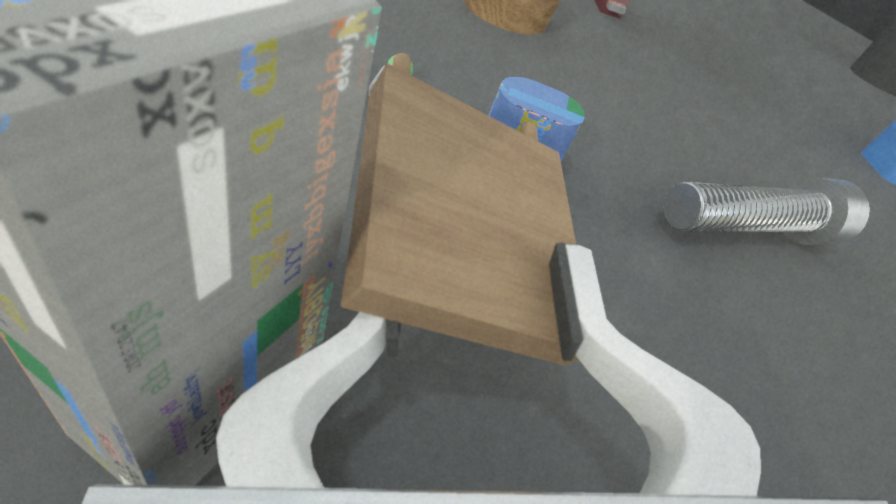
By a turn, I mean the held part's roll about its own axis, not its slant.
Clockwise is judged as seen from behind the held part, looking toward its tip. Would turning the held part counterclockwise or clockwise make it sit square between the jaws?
Counterclockwise
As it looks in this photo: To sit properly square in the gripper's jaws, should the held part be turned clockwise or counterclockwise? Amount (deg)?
Counterclockwise, 29.9°
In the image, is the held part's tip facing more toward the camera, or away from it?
Away
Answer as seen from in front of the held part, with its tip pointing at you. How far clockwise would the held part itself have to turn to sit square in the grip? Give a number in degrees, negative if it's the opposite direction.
29.9
